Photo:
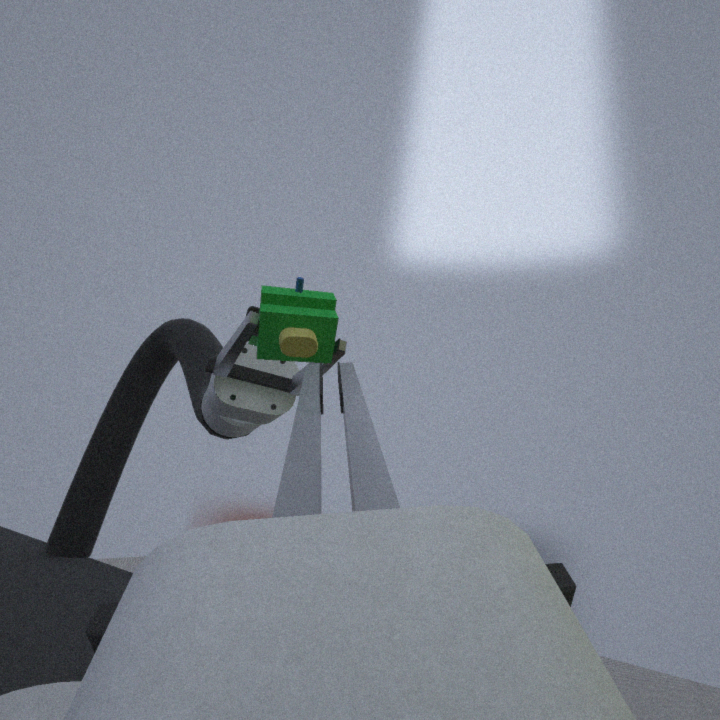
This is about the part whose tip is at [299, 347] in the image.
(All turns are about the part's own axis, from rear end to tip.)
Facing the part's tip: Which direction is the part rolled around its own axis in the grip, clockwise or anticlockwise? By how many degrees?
14° anticlockwise
